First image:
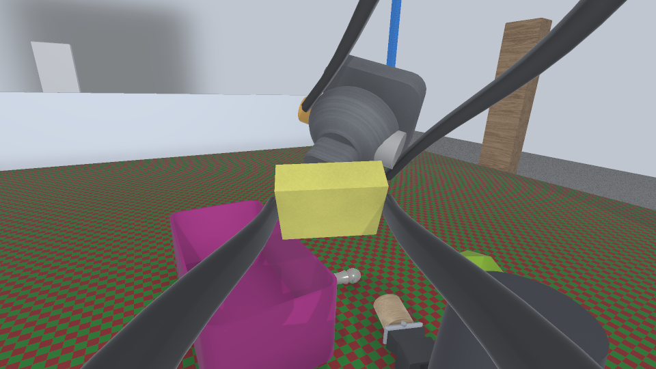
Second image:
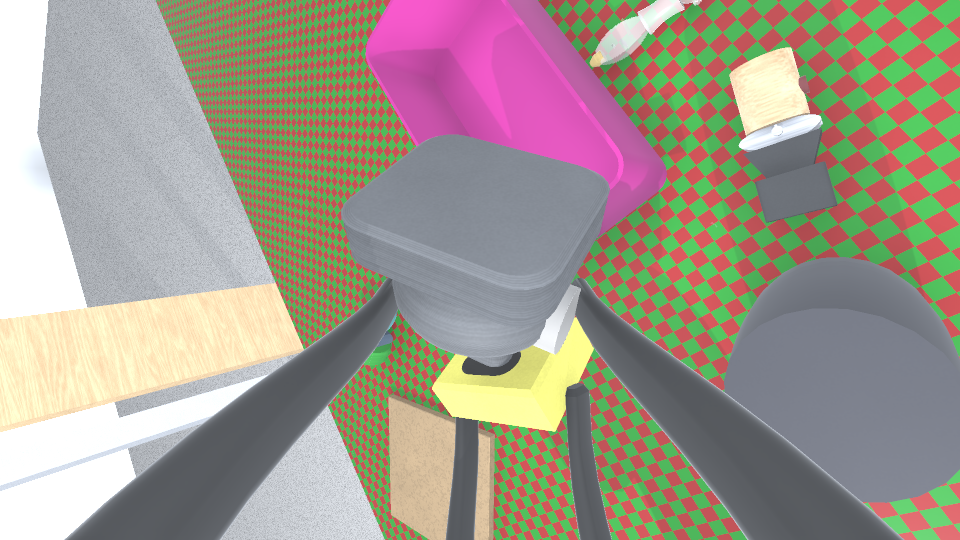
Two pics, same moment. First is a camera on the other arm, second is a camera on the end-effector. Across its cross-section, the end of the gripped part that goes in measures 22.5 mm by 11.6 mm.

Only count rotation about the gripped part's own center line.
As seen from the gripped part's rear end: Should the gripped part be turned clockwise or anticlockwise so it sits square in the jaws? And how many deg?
Anticlockwise, 28°
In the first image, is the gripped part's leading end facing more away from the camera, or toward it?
Toward
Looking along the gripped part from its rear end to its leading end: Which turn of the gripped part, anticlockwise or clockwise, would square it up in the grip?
Anticlockwise
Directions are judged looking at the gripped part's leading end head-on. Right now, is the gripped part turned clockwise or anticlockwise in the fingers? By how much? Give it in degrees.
Anticlockwise, 28°
